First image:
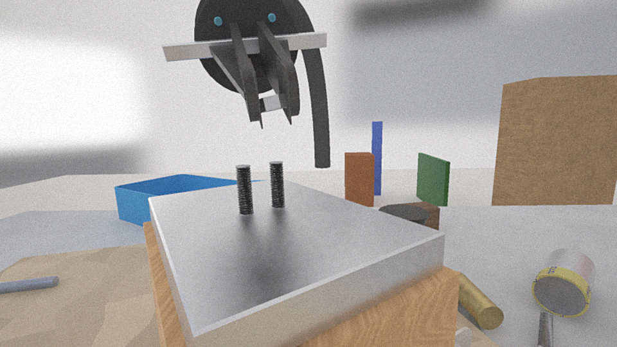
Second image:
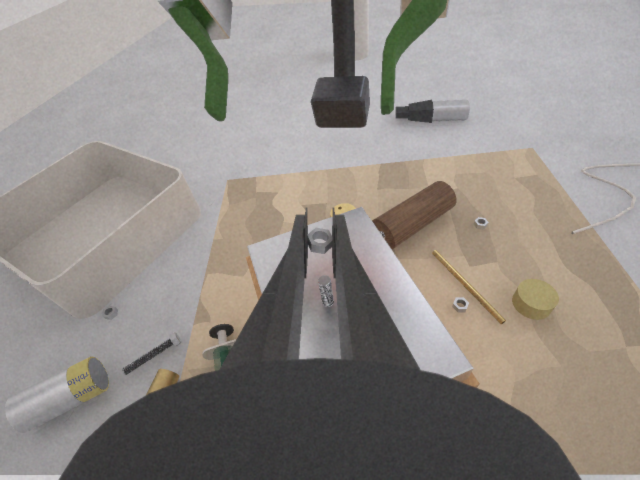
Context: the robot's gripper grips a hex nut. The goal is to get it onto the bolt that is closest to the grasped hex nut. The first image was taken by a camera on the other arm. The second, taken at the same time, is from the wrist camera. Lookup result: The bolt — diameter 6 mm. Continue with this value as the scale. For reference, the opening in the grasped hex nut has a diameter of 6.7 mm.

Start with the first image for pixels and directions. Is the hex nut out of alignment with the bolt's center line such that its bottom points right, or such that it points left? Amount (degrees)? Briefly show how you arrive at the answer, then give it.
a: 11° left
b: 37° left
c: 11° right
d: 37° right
Bottom at [274, 110]
10 mm back along its center line: [268, 83]
If it were straight, that would be at [273, 82]
The difference has a component of 5.1 px left
At about 2.69 px/mm, that's 5.1 / 2.69 = 1.9 mm
Its top leans asin(1.9 / 10) = 11° that way, so its bottom points right
So: c
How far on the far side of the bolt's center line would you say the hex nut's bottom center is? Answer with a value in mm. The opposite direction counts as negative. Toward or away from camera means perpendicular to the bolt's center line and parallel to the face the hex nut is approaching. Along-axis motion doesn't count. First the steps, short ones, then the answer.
The first image: bottom at [274, 110], bolt at [276, 161]
The second image: bottom at [319, 244], bolt at [324, 280]
Let g be the gap along the axis, d the offset away from the first image's camera, and s the offset to the right in the first image
s ≈ 0.4 mm
In the first image it looks 19.7 mm out along the axis: 0.99 g + 0.14 d = 19.7
In the second image it looks 15.0 mm out along the axis: 0.58 g - 0.8 d + 0.19 s = 15.0
Solving: g = 20.4 mm, d = -3.8 mm
So: -3.8
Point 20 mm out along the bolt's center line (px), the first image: [273, 111]
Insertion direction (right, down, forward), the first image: [0.03, 0.98, 0.19]
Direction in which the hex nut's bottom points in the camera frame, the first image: [0.21, 0.95, 0.21]
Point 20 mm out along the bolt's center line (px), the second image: [319, 252]
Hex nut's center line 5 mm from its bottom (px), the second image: [320, 237]
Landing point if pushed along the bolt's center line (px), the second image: [324, 273]
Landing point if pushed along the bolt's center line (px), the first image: [277, 163]
